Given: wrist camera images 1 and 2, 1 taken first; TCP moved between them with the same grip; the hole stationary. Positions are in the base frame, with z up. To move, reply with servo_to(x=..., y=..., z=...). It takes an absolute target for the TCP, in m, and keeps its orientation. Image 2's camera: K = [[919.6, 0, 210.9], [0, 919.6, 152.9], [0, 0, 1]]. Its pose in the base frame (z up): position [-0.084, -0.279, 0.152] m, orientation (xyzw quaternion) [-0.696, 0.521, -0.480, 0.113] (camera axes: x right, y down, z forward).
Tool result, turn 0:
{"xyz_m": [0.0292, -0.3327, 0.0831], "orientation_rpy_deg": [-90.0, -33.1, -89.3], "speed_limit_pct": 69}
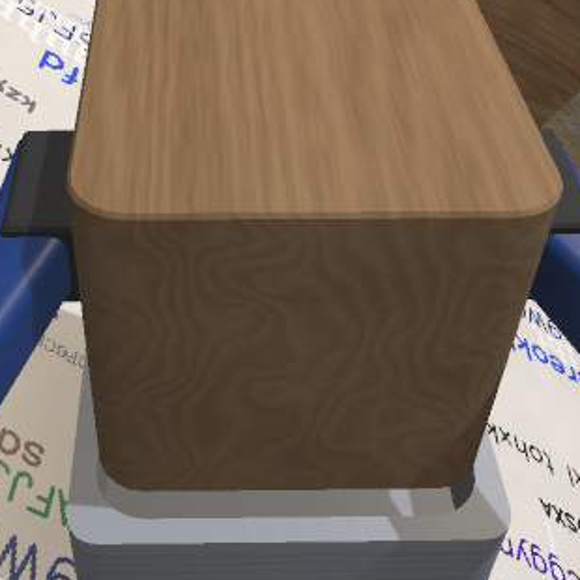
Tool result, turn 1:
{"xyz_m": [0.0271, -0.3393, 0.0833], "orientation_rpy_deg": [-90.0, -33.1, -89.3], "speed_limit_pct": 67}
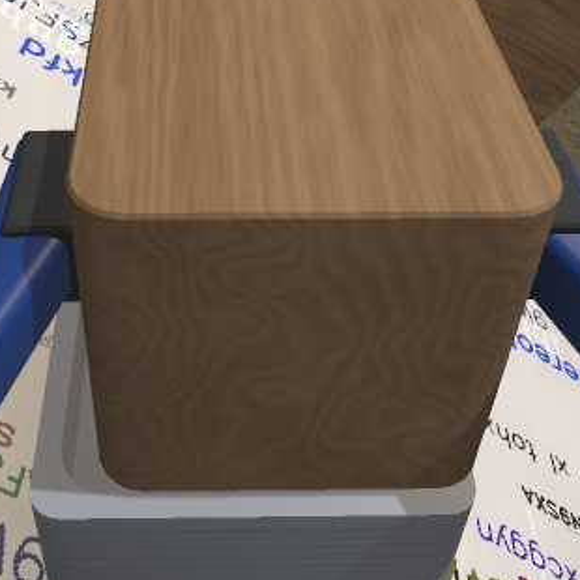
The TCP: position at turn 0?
[0.0292, -0.3327, 0.0831]
